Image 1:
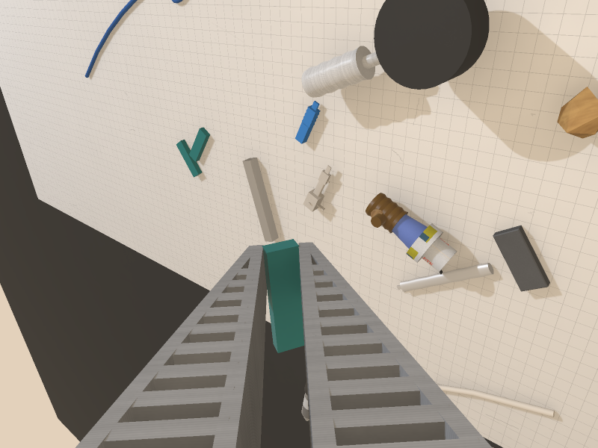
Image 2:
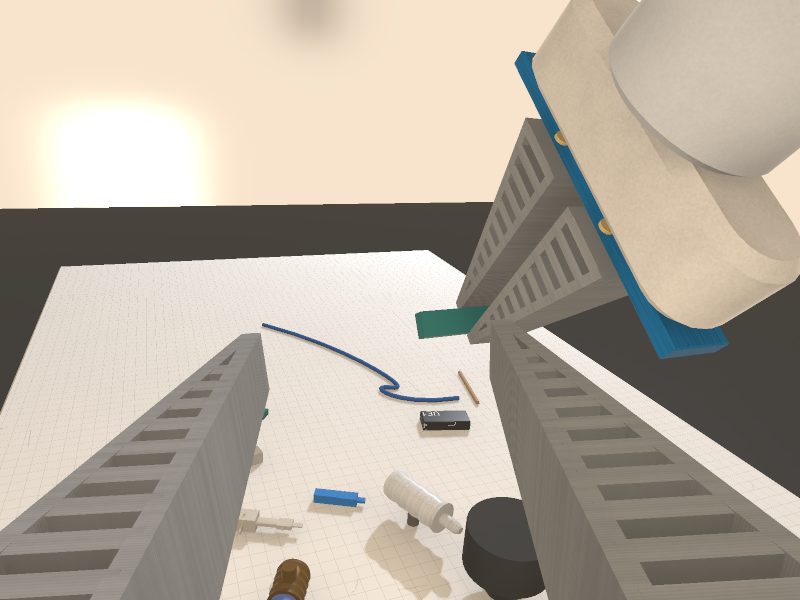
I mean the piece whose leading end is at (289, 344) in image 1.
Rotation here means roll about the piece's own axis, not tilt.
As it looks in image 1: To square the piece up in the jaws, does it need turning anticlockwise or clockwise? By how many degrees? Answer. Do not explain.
Clockwise, 18 deg
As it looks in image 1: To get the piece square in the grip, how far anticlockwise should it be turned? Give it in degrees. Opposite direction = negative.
-18
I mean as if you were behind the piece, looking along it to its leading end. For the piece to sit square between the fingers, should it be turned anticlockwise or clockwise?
Clockwise
